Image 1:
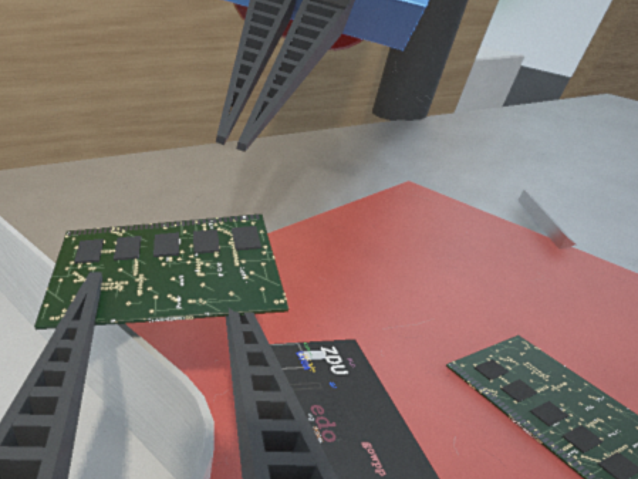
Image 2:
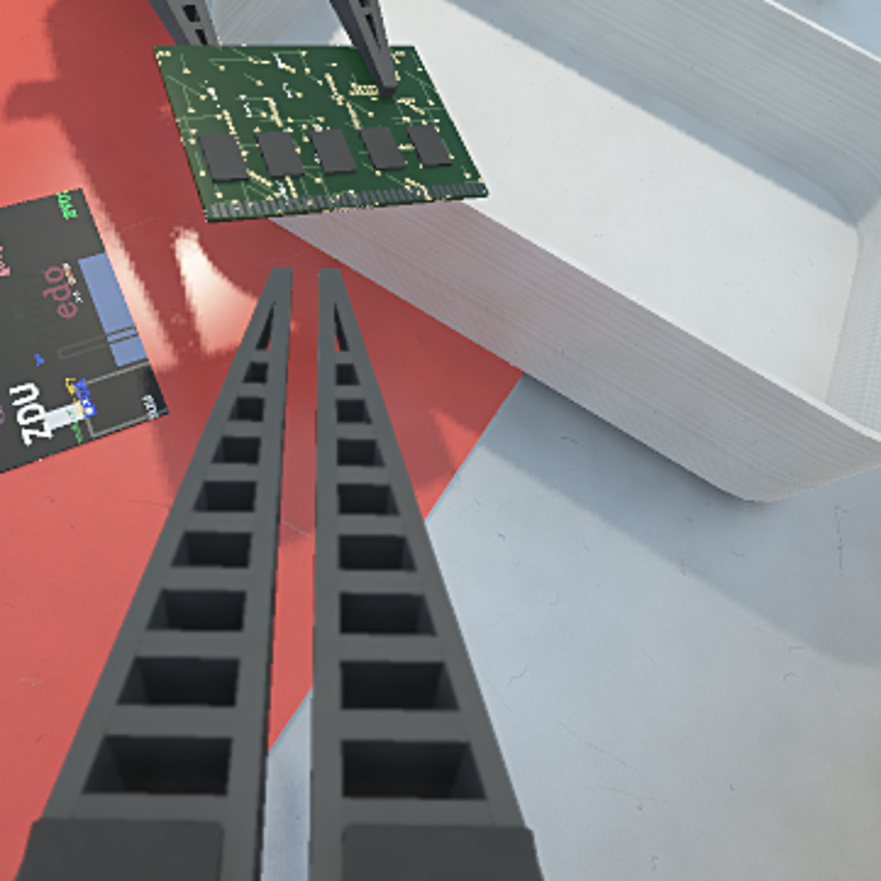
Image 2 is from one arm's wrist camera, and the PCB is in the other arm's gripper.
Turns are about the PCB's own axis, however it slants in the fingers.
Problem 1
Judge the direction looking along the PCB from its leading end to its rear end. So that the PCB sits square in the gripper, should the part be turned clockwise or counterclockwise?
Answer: Counterclockwise

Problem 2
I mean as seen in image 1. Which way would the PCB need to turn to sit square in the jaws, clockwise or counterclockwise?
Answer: Clockwise
